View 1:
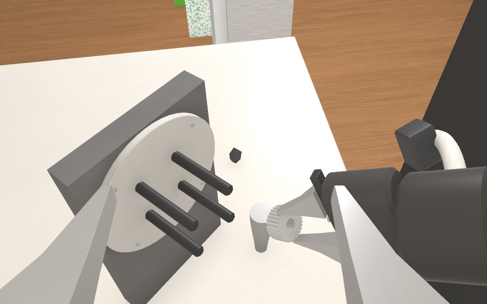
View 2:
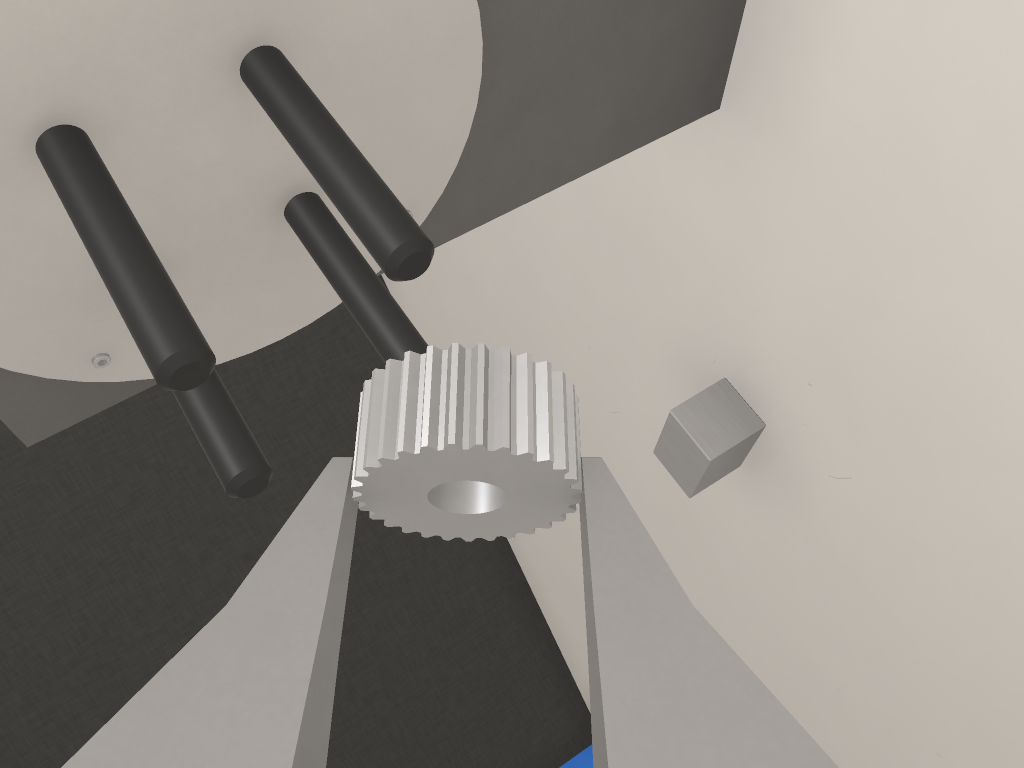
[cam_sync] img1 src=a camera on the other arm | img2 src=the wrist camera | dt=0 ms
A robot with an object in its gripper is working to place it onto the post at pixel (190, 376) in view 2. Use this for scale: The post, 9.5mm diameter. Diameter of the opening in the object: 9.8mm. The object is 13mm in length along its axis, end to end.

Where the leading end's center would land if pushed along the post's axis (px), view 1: (243, 199)
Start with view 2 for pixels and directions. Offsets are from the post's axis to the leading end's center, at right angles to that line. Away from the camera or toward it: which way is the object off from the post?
toward
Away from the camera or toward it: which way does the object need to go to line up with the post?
away
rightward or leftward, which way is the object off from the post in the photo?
rightward
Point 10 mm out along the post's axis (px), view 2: (216, 424)
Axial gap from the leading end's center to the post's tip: 0.0357 m
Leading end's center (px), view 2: (469, 403)
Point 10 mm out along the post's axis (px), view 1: (240, 198)
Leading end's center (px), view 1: (278, 221)
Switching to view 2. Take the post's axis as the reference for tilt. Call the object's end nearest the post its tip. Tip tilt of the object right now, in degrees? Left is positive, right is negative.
-33°
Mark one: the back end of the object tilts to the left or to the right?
left
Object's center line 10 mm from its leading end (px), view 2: (467, 473)
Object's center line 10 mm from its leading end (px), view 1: (287, 223)
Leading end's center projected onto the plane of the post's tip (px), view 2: (342, 229)
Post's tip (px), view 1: (230, 191)
